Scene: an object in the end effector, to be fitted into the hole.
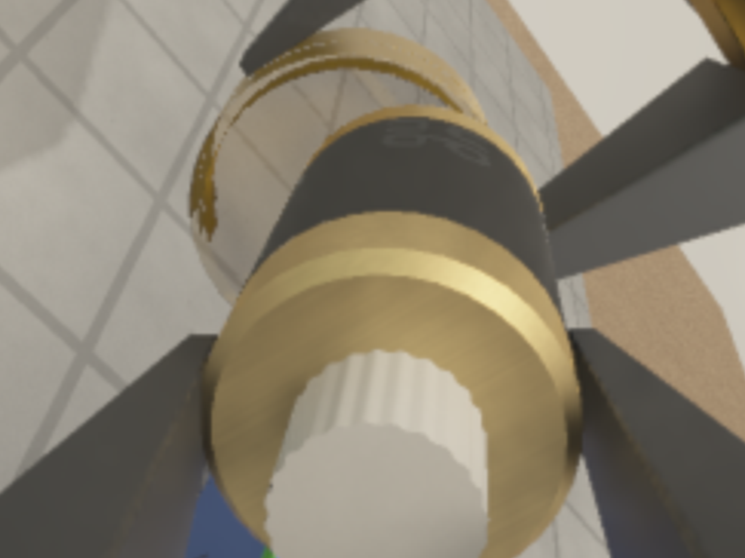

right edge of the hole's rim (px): [494, 207]
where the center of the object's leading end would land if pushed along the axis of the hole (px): [415, 210]
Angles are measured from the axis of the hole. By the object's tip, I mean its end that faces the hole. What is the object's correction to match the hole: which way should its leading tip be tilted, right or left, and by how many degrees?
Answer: Left, 6 degrees
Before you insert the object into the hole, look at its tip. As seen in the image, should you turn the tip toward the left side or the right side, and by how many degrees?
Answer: The left side, 6 degrees
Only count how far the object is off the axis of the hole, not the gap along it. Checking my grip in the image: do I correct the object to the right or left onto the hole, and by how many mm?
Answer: Left, 11.5 mm
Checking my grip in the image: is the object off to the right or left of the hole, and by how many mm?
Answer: Right, 11.5 mm
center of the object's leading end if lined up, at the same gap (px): [348, 221]
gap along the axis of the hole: 4.6 mm
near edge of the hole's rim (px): [346, 69]
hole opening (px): [349, 210]
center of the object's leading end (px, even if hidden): [416, 220]
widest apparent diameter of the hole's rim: 291 px
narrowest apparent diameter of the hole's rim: 272 px
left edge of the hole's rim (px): [203, 213]
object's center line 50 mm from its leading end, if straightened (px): [435, 397]
